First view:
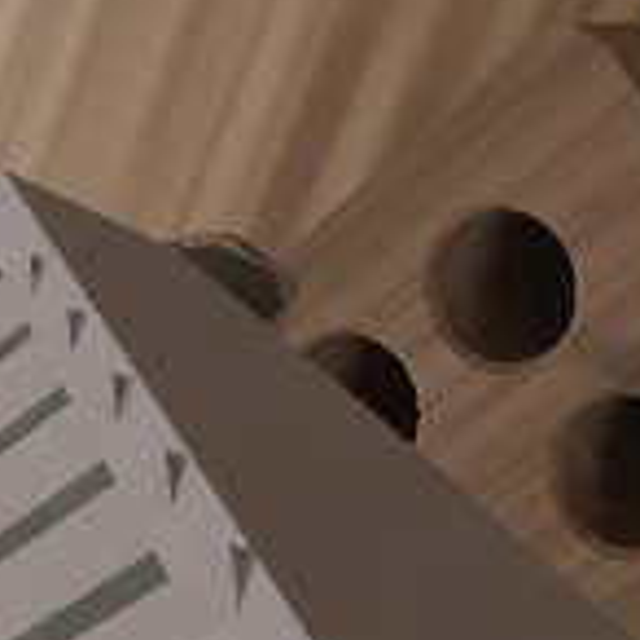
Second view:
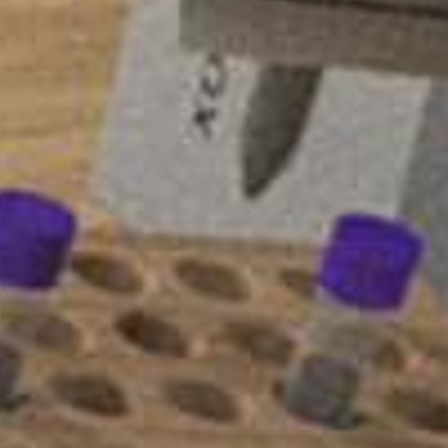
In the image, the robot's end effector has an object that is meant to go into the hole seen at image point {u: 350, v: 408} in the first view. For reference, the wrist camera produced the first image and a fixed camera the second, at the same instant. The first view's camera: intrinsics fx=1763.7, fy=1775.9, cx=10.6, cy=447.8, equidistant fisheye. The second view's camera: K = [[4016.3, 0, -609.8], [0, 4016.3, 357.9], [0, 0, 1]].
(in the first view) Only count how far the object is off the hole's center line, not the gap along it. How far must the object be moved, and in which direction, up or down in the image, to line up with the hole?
9 mm down

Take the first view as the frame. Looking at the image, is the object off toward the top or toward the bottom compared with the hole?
It's off toward the top of the image.

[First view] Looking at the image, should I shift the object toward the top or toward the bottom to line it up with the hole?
Shift it toward the bottom of the image.

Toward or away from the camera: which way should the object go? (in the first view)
Away from the camera

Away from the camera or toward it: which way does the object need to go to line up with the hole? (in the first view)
away
